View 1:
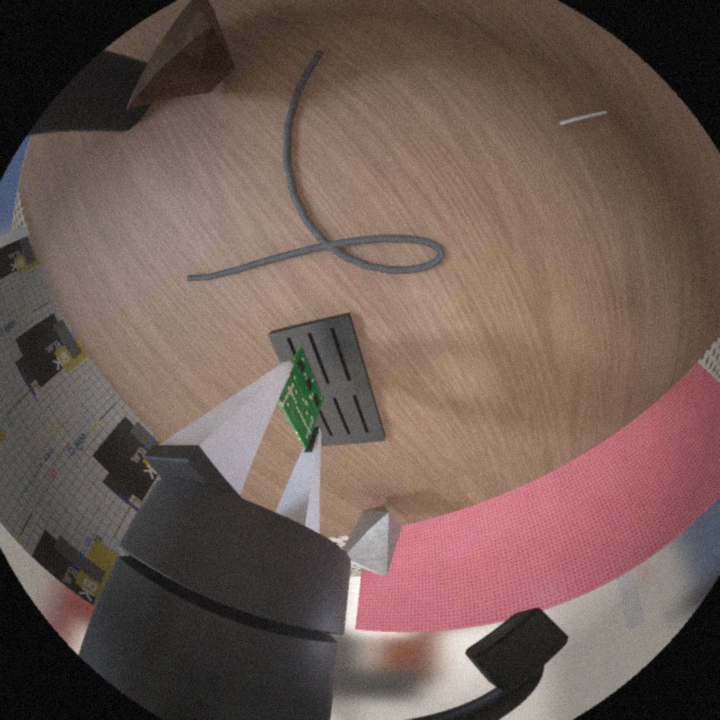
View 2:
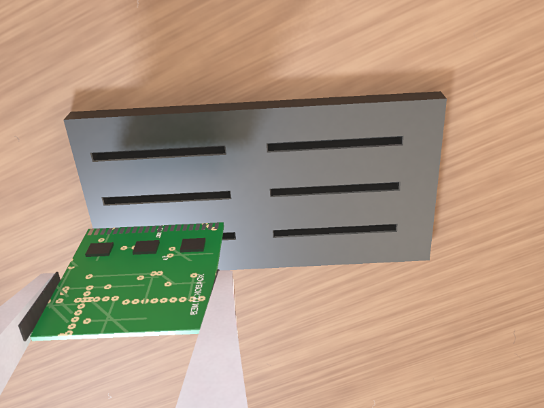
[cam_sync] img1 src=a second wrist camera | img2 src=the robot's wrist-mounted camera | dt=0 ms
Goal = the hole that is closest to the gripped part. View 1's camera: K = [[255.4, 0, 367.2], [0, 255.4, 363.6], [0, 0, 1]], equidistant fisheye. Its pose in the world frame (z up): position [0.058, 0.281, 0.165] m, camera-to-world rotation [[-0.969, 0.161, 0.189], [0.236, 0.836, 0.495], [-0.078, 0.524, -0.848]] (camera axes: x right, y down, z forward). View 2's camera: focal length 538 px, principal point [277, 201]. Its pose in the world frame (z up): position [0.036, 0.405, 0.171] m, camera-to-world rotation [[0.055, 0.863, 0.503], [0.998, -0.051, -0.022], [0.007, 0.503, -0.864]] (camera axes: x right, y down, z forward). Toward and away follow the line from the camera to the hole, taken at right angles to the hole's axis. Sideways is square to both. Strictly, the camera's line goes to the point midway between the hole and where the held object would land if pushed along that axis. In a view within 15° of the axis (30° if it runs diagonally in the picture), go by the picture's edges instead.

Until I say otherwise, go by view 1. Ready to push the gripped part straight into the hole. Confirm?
Yes. It's lined up and straight, so push it straight in.
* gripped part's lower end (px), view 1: [312, 373]
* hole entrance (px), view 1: [319, 359]
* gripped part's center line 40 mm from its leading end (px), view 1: [294, 413]
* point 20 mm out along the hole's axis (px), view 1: [312, 374]
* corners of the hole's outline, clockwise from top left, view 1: [307, 333], [310, 332], [330, 383], [326, 384]
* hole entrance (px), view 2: [166, 198]
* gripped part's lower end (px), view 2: [156, 227]
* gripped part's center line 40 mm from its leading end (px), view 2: [126, 313]
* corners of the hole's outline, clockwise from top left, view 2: [102, 198], [229, 191], [230, 198], [104, 204]
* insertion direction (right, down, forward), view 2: [-0.01, -0.50, 0.86]
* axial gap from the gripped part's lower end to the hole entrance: 19 mm
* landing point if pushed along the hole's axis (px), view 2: [166, 198]
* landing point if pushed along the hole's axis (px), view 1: [319, 359]
